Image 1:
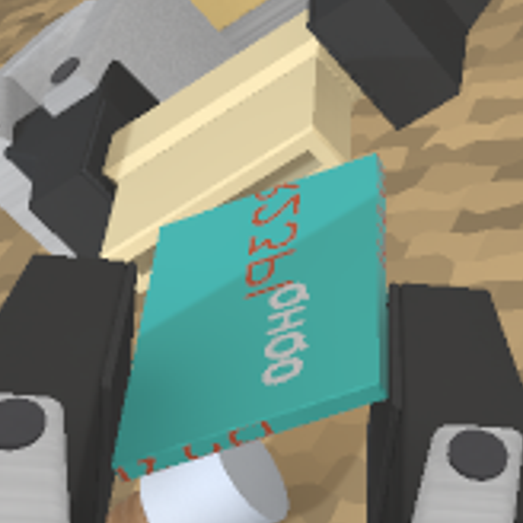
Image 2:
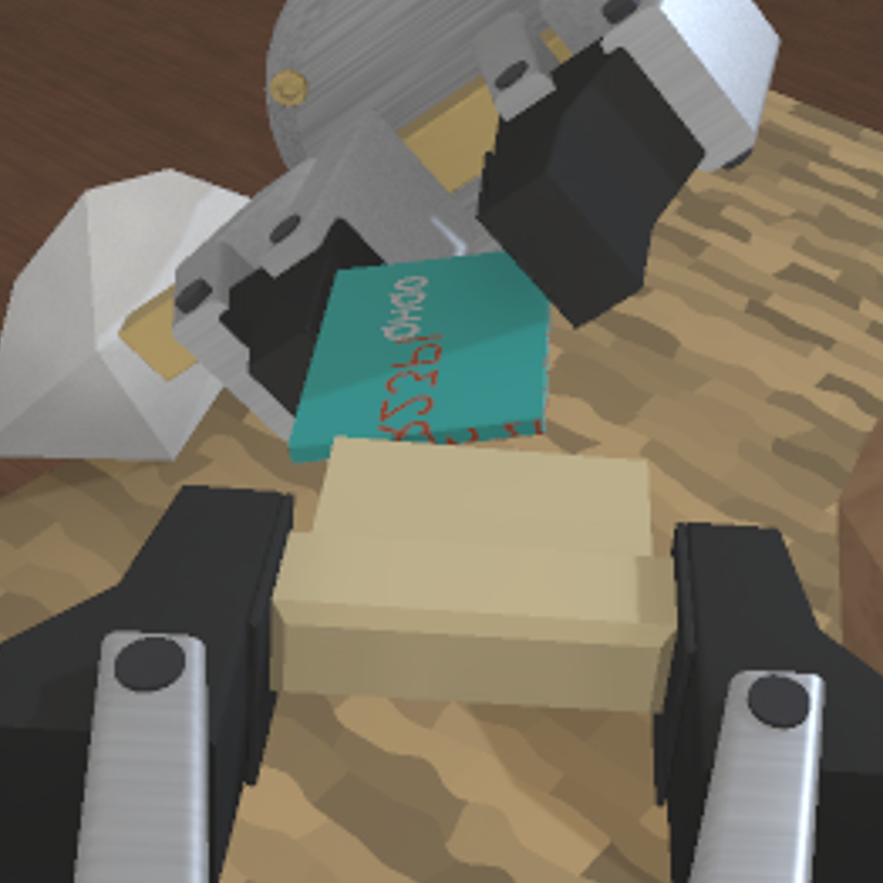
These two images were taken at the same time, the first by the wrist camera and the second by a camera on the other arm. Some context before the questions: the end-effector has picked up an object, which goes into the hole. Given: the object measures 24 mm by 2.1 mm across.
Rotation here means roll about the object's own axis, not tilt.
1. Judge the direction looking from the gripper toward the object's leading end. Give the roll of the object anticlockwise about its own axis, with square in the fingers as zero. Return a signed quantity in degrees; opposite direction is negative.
29
